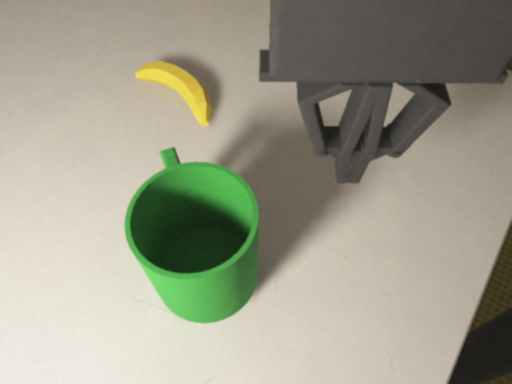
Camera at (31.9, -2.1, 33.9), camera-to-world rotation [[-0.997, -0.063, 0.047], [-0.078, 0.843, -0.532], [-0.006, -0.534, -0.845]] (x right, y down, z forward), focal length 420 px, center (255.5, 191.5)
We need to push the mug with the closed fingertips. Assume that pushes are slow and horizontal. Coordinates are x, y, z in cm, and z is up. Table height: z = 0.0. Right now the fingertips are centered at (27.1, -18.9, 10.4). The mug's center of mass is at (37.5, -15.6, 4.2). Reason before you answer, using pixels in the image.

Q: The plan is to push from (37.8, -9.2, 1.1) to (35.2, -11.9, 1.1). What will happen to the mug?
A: Center of mass: (199, 244)
Path: (188, 339) to (226, 307)
Looking along the push, its line passes 4.3 cm right of the center of mass.
Pushing on the right turns it counterclockwise.
Answer: It slides, and turns counterclockwise by about 25° (seen from above).
